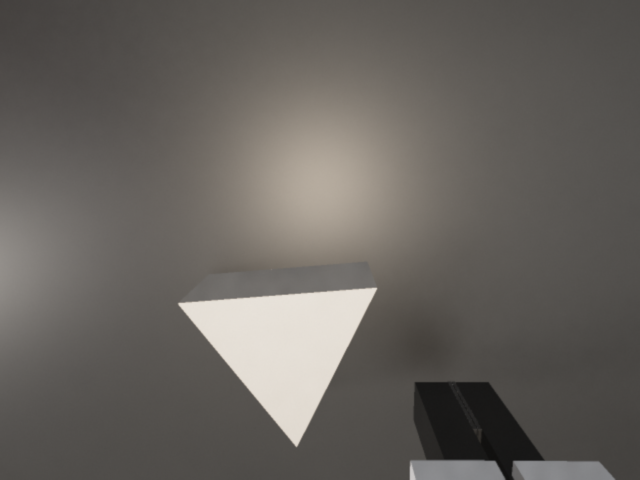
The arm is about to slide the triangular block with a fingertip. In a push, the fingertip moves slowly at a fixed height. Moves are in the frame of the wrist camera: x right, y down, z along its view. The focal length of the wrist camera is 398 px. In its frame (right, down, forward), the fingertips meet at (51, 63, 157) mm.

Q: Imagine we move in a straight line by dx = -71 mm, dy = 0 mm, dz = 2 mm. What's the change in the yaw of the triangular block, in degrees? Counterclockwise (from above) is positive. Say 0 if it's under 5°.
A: -42
